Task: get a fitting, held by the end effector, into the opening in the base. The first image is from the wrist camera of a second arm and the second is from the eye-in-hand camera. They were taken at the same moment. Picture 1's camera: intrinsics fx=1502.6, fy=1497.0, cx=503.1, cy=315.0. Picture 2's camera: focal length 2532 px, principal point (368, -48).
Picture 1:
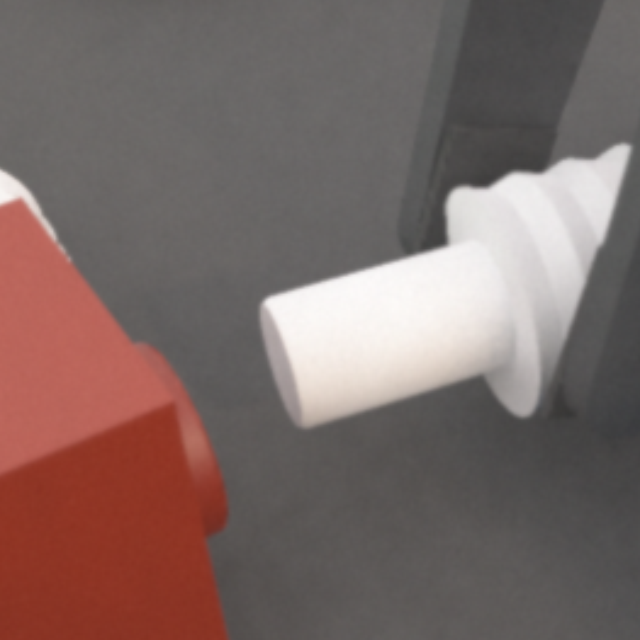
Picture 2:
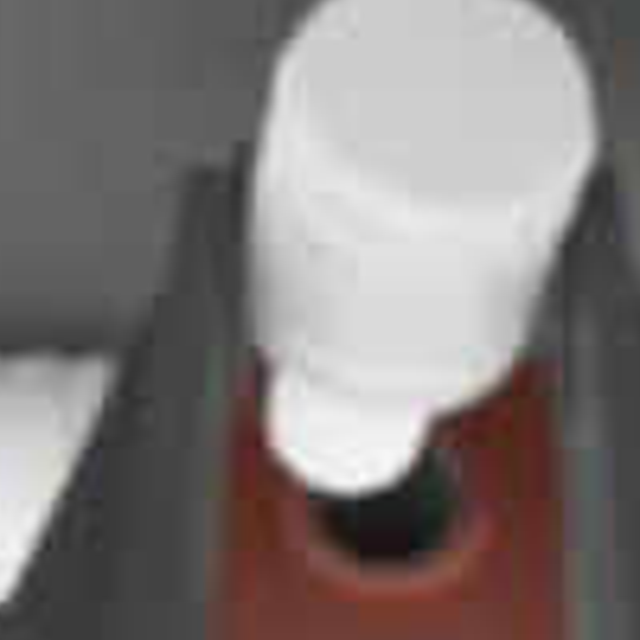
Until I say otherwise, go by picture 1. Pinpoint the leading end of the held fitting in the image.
(280, 365)
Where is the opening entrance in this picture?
(183, 435)
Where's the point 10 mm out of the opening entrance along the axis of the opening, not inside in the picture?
(287, 390)
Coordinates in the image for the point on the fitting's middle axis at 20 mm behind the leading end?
(483, 304)
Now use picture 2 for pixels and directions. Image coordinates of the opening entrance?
(387, 493)
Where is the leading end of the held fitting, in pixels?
(343, 424)
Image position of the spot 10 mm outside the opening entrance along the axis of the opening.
(386, 433)
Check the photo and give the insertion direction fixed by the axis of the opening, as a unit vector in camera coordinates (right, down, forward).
[0.01, 0.66, 0.75]
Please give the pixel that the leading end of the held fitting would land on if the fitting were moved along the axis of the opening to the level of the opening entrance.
(346, 492)
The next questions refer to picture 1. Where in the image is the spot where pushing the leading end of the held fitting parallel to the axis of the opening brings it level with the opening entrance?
(166, 413)
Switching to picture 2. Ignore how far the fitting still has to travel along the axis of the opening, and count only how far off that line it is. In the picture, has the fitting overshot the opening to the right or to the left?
It has overshot to the left.
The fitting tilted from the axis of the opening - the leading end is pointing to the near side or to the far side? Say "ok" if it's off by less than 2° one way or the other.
ok
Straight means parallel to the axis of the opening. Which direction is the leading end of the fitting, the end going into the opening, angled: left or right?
left
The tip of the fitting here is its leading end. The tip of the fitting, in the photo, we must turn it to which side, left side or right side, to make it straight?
right
